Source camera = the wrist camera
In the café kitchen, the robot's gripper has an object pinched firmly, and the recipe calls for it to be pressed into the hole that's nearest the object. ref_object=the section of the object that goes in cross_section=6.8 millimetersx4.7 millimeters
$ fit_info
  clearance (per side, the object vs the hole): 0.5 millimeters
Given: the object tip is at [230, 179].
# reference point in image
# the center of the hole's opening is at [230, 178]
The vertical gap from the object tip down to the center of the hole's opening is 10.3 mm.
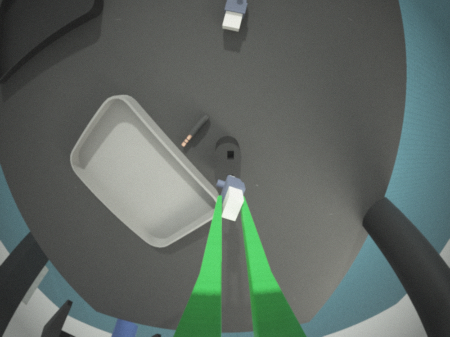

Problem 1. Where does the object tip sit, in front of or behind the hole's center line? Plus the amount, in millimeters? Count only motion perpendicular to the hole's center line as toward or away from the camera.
In front, 4.5 mm

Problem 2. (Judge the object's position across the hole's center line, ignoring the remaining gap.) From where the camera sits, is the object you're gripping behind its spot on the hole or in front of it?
In front
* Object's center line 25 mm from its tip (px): [231, 190]

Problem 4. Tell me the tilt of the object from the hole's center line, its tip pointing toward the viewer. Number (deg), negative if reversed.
-8

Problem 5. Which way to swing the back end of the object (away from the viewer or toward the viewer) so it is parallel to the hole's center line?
Away
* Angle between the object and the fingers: 10°
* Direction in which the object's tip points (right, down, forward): [0.01, -0.26, 0.96]
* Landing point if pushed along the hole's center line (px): [230, 174]

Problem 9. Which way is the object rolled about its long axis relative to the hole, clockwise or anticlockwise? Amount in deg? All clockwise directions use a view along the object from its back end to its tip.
Unclear from this view: probably between 43° clockwise and 8° clockwise. I'd look again from closer, or from another side.

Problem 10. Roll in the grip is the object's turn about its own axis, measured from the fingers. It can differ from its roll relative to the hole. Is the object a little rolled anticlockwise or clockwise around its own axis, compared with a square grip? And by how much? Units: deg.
Can't tell exactly from this view: somewhere between 39° clockwise and 4° clockwise. A closer look or another angle would help.
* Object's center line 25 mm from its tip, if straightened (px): [232, 195]
